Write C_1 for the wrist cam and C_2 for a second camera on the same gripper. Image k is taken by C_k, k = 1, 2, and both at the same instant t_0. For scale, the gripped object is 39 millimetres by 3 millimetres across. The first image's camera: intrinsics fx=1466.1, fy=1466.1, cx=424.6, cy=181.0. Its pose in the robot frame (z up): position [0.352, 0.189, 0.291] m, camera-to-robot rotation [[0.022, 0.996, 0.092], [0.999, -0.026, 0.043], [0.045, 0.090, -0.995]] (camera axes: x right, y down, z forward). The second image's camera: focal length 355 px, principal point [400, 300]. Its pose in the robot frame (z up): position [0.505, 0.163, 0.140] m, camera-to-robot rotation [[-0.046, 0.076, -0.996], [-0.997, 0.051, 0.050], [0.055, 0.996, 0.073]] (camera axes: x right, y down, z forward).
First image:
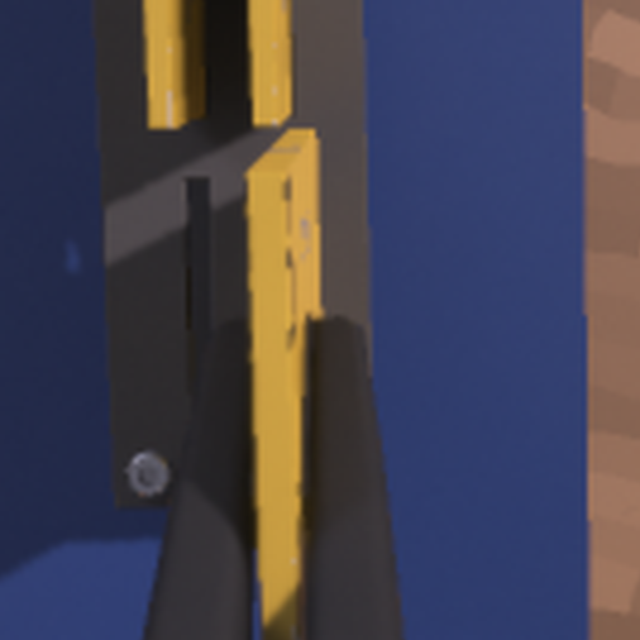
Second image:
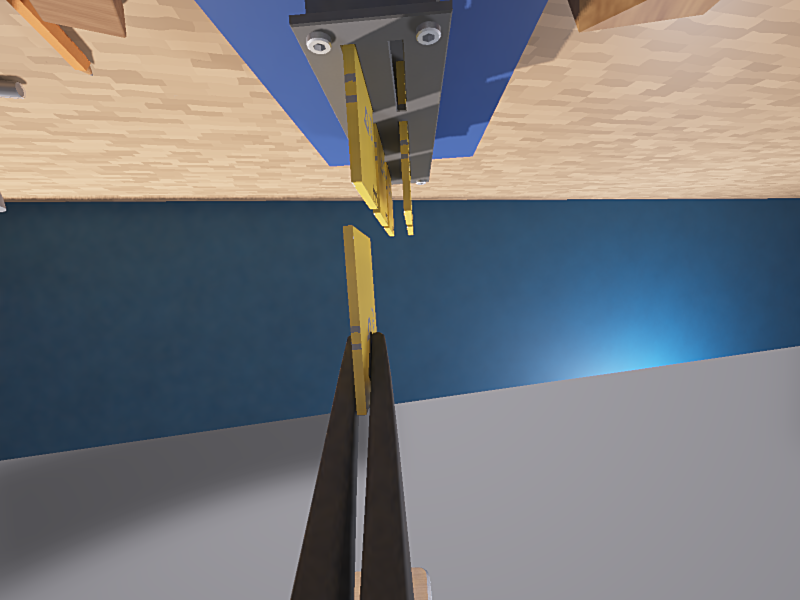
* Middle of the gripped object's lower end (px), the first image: [307, 299]
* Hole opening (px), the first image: [201, 315]
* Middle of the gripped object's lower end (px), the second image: [358, 233]
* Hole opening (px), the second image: [399, 82]
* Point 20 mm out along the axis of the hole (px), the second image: [402, 148]
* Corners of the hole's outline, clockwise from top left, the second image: [389, 41], [402, 40], [406, 110], [397, 111]
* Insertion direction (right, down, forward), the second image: [-0.06, -1.00, -0.07]
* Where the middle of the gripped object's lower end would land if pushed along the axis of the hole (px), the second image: [350, 101]
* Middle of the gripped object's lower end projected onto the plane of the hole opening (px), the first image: [318, 247]

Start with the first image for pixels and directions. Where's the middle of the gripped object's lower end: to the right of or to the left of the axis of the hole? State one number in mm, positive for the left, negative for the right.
-17.0

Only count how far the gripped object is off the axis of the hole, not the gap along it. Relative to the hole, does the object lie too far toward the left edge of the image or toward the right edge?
It lies too far toward the right edge.

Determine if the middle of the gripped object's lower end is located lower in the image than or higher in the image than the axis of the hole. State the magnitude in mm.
9.8 mm higher

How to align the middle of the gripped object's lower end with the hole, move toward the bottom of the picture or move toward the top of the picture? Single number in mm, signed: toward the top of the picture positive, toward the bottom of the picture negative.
-9.8

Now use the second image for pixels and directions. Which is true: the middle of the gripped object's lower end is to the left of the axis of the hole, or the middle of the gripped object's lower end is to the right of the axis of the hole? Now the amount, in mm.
16.3 mm left

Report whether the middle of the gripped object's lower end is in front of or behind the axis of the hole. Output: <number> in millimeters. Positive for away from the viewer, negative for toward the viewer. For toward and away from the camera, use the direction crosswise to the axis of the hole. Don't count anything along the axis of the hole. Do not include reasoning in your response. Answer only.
+10.9
